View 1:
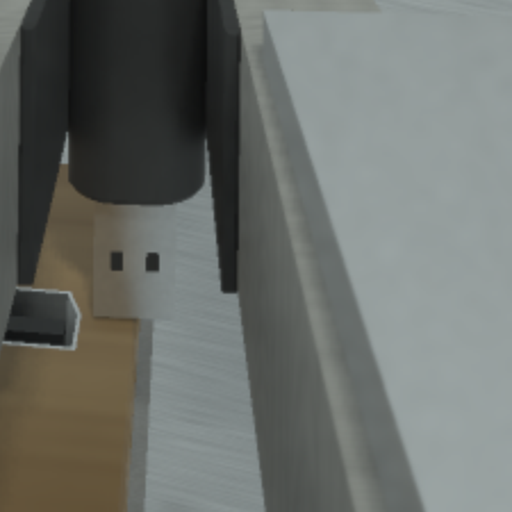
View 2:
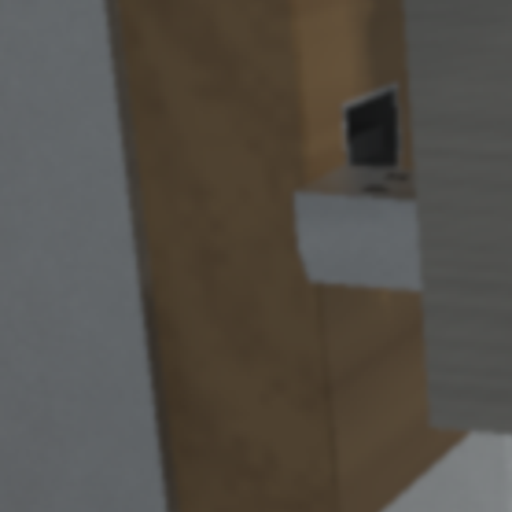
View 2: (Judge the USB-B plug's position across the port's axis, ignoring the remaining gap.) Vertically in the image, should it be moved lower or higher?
Higher

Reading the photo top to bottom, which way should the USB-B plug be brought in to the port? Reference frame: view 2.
Toward the top

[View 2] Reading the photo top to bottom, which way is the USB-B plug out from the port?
Toward the bottom

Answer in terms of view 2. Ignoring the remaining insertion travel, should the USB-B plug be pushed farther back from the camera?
Yes.

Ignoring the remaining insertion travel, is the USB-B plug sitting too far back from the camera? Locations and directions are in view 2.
No.
